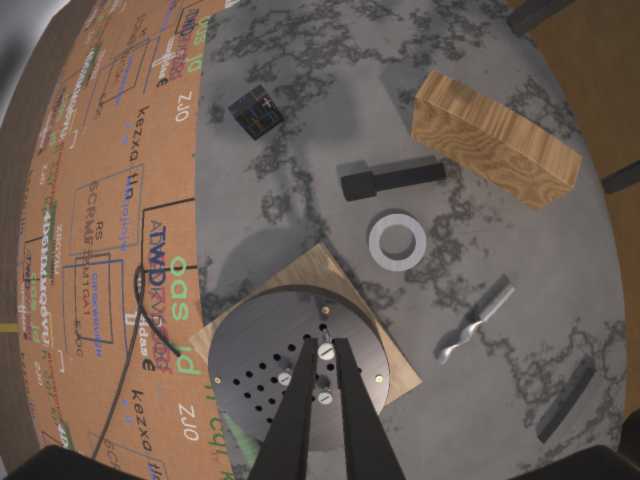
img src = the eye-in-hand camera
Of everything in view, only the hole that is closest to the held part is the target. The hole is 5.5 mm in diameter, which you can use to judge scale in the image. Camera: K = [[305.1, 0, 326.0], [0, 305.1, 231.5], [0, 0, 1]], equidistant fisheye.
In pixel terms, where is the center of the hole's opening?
[323, 327]
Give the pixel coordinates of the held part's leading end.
[326, 332]
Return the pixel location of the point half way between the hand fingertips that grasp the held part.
[326, 345]
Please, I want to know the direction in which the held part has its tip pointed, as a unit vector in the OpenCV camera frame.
[0.00, 0.00, 1.00]
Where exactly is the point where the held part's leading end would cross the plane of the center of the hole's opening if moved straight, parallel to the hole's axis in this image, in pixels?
[327, 327]
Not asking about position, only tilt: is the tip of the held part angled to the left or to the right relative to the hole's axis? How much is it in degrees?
4° left
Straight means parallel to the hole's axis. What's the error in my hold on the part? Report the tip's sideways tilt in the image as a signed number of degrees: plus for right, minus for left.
-4°
